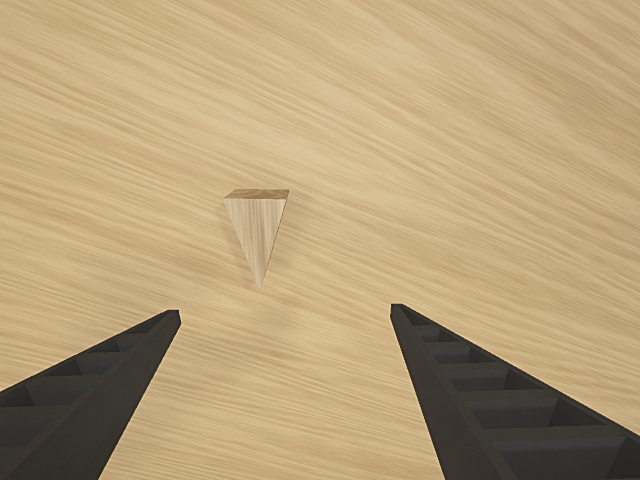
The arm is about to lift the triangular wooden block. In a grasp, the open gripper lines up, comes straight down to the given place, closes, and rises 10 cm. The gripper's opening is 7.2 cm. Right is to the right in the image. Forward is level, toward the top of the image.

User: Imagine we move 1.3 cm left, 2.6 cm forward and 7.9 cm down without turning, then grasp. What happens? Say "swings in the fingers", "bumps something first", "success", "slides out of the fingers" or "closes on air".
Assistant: success

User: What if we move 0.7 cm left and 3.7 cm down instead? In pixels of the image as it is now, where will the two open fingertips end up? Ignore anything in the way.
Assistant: [198, 268] and [354, 265]

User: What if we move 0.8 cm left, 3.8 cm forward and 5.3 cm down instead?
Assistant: [197, 179] and [351, 176]

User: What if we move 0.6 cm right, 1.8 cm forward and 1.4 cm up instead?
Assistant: [169, 291] and [429, 284]

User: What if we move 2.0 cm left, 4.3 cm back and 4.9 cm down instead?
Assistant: [195, 329] and [325, 325]
